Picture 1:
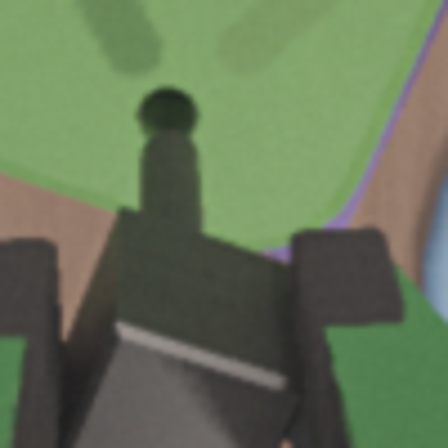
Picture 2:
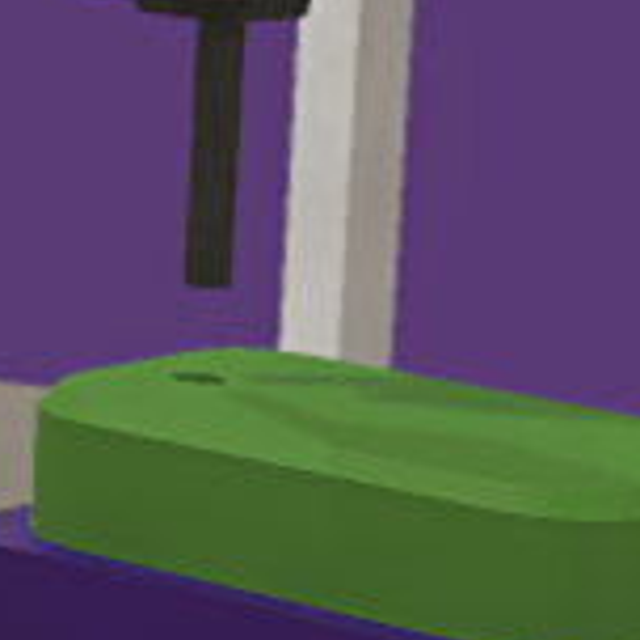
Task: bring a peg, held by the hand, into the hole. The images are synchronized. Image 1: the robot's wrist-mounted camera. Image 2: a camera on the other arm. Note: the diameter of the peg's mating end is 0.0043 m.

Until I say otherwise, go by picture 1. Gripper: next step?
It's lined up and straight, so guide it straight in.
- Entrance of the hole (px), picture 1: [167, 116]
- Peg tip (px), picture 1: [169, 157]
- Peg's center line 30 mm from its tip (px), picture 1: [175, 360]
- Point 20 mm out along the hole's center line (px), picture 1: [171, 225]
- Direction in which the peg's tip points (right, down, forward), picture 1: [0.00, -0.37, 0.93]
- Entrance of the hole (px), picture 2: [202, 377]
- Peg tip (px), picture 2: [206, 284]
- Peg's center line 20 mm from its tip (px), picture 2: [219, 55]
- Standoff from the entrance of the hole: 8.2 mm
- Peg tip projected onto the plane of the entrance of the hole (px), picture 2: [201, 377]
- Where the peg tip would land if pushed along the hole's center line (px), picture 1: [168, 117]
